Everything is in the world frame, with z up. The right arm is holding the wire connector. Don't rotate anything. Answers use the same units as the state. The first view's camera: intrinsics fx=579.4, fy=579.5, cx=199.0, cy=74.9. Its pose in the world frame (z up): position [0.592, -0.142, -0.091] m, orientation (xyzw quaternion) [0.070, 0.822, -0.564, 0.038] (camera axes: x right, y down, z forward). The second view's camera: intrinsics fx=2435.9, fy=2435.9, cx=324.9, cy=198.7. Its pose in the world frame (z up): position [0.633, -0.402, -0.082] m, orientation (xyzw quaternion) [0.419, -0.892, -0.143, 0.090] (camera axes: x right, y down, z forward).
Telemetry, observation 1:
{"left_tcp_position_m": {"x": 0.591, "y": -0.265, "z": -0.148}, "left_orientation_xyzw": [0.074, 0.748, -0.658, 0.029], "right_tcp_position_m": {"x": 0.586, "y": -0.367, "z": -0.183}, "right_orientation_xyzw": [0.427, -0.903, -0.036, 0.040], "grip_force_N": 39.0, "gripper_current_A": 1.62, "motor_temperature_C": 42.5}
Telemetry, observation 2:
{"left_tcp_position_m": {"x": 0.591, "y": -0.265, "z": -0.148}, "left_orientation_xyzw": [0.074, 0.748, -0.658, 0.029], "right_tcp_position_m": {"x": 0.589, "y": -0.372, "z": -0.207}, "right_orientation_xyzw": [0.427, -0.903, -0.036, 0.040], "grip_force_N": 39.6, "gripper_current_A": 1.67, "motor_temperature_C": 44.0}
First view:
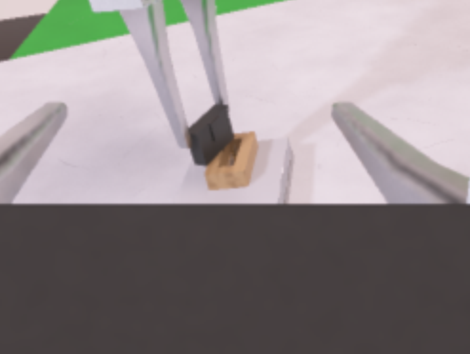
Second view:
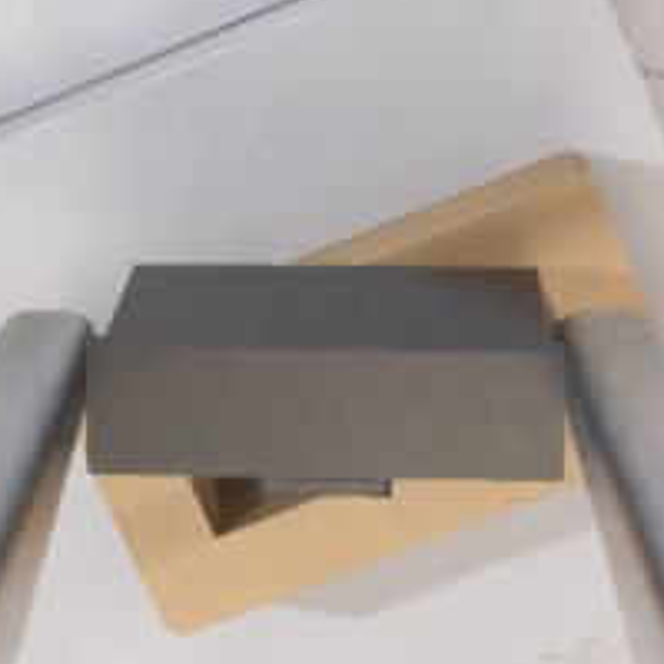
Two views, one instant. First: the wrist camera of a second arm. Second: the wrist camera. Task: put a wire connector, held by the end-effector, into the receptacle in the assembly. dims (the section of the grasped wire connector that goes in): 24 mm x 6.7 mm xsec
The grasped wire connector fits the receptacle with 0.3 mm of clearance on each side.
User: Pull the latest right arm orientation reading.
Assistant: [0.427, -0.903, -0.036, 0.040]

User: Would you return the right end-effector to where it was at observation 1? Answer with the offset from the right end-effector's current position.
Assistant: {"x": -0.003, "y": 0.005, "z": 0.024}
